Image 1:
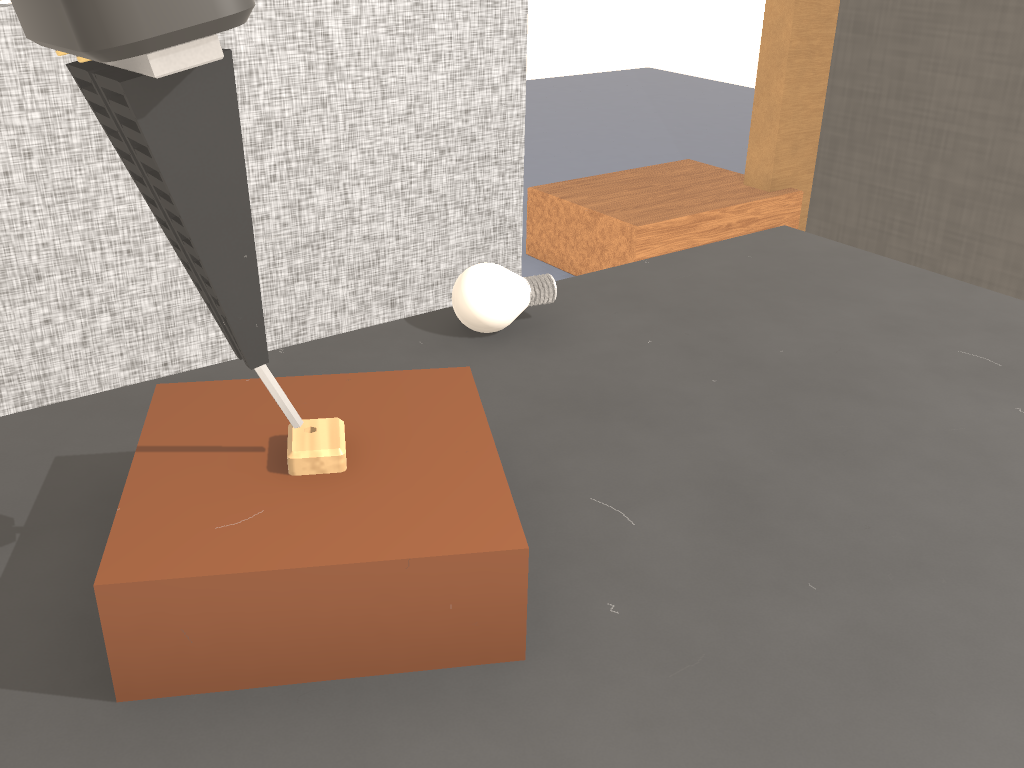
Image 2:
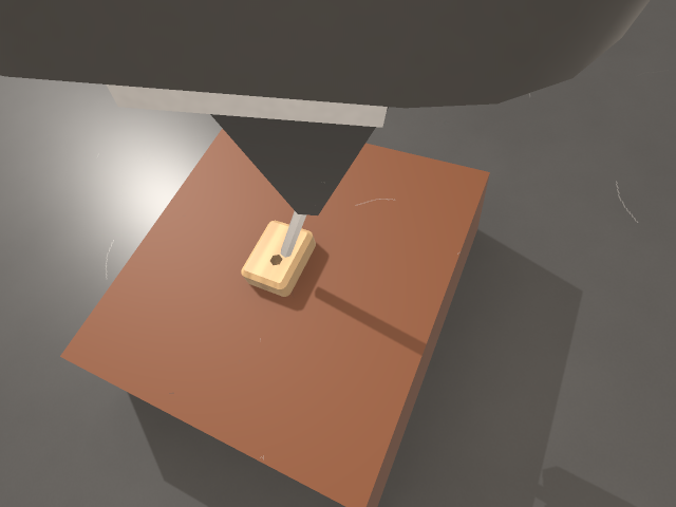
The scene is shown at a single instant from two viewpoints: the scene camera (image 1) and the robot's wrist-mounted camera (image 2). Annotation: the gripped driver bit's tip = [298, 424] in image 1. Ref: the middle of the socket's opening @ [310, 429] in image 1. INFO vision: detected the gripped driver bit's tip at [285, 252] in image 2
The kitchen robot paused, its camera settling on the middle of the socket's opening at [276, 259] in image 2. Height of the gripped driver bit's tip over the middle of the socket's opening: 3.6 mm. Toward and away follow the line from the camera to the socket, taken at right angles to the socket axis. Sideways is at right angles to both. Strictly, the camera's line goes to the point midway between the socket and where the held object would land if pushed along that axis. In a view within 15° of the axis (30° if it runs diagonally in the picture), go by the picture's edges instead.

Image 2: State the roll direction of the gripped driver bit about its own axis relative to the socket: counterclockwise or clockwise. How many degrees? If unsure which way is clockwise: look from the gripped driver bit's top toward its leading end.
21 degrees counterclockwise

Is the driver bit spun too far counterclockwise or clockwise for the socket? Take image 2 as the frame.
Counterclockwise
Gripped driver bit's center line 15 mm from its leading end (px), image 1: [278, 394]
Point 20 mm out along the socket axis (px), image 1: [306, 377]
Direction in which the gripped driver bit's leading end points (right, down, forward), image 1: [0.30, 0.68, 0.67]
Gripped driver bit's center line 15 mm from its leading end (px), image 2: [294, 228]
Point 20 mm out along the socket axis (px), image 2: [259, 231]
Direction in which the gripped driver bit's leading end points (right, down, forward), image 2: [-0.29, 0.53, 0.80]
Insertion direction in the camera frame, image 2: [0.15, 0.48, 0.86]
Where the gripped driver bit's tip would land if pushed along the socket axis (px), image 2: [288, 257]
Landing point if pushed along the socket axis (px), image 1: [298, 433]

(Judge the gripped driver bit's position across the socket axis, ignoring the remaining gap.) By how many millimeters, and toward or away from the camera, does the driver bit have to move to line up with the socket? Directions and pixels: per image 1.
2 mm away from the camera.

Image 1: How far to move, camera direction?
2 mm away from the camera.
